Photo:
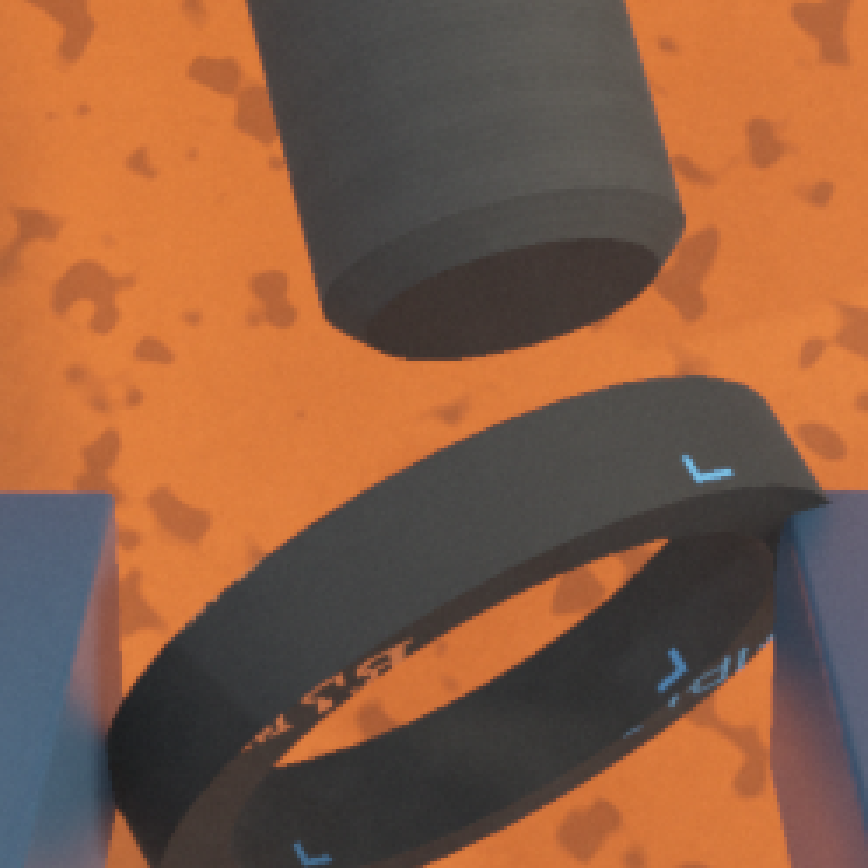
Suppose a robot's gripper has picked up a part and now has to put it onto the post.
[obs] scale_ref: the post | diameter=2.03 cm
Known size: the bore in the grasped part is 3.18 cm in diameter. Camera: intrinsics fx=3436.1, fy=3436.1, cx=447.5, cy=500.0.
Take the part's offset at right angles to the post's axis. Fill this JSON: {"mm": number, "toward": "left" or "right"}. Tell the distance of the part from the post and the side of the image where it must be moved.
{"mm": 7.6, "toward": "right"}
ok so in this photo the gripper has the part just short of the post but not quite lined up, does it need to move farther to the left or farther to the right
farther to the right
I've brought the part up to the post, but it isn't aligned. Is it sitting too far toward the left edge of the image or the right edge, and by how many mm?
The left edge, 7.6 mm
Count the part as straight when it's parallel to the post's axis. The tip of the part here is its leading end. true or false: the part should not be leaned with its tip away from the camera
true
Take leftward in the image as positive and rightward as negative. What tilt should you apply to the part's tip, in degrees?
-15°
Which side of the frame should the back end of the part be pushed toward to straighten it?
Left
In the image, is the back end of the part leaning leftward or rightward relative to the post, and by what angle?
Rightward, 15°
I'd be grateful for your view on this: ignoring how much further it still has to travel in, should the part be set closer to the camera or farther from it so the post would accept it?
farther
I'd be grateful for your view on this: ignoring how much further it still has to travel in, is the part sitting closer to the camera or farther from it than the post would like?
closer
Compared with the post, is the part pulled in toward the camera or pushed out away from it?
Pulled in
